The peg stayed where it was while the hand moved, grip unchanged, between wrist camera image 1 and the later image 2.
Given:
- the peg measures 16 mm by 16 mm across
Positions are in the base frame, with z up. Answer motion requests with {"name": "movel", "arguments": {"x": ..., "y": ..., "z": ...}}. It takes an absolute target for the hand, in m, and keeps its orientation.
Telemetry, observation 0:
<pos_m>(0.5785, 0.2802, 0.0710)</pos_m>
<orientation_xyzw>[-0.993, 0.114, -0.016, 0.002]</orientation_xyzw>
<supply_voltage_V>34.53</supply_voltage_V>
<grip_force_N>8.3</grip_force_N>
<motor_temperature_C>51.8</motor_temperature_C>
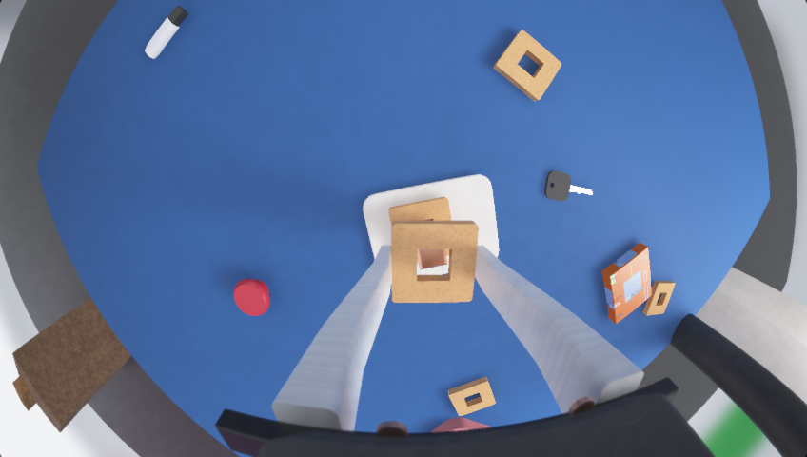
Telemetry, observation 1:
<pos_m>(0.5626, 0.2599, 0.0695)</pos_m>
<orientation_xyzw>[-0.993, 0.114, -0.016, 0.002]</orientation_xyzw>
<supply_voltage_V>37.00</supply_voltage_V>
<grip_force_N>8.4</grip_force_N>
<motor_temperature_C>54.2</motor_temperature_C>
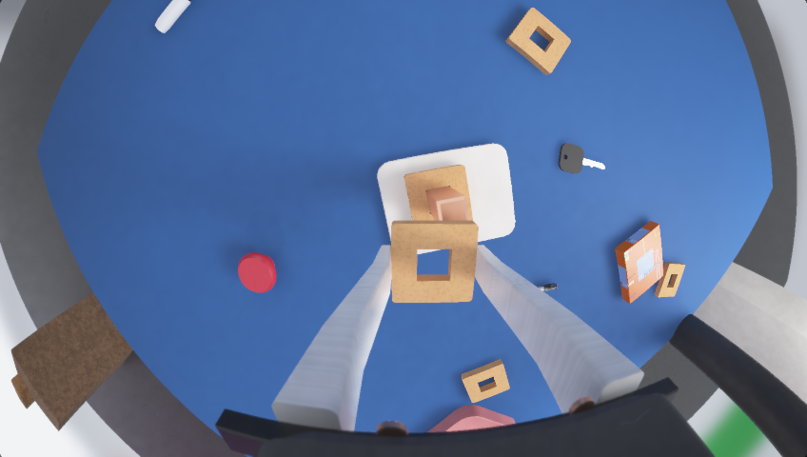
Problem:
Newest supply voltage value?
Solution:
37.00 V
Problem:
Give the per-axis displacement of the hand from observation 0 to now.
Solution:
(-0.0159, -0.0203, -0.0015)
